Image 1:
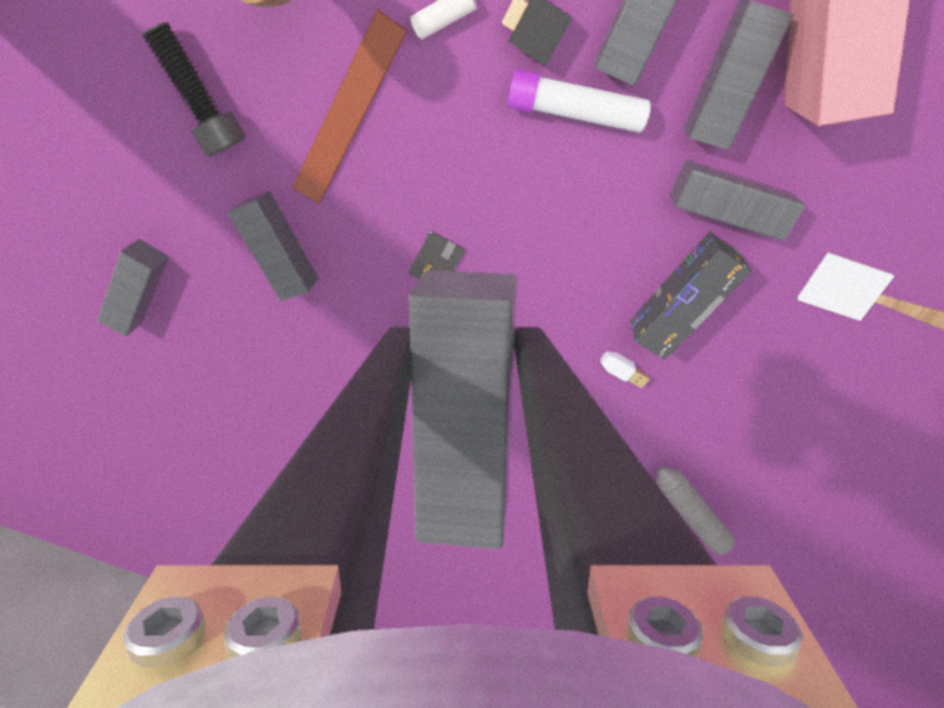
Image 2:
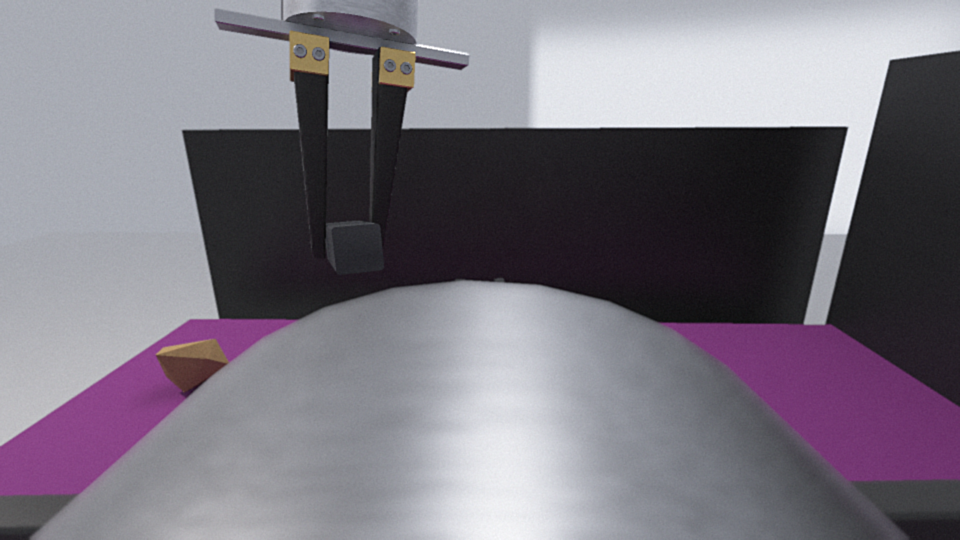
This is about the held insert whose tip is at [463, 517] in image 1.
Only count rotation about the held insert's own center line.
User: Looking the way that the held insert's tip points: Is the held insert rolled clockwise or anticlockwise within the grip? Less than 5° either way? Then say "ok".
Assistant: Clockwise
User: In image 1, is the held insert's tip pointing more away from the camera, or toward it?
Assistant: Away
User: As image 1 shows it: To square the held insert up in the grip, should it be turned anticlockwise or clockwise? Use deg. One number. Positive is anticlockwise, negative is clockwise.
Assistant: 7.3
